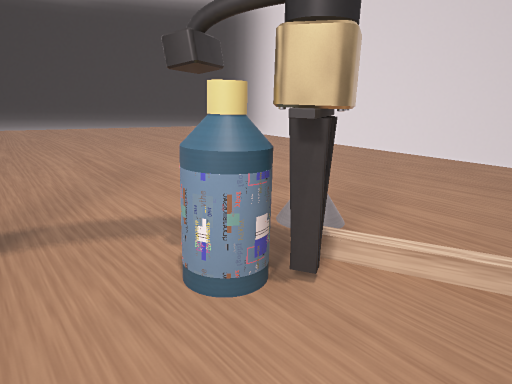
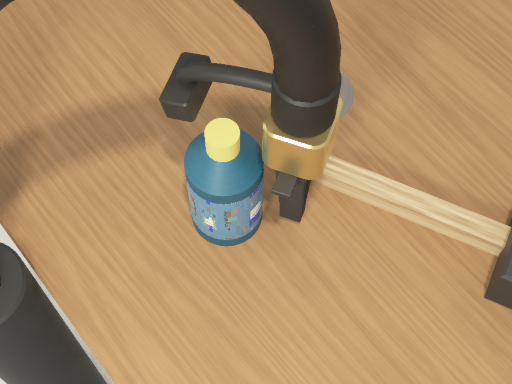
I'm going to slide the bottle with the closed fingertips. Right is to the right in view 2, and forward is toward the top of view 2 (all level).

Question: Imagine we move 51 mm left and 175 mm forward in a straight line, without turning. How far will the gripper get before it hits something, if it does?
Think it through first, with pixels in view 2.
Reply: Path of the gripper's tip: (292, 212) to (239, 62)
Height above the table: 9 mm to 9 mm
Nothing is in the way.
Answer: All the way
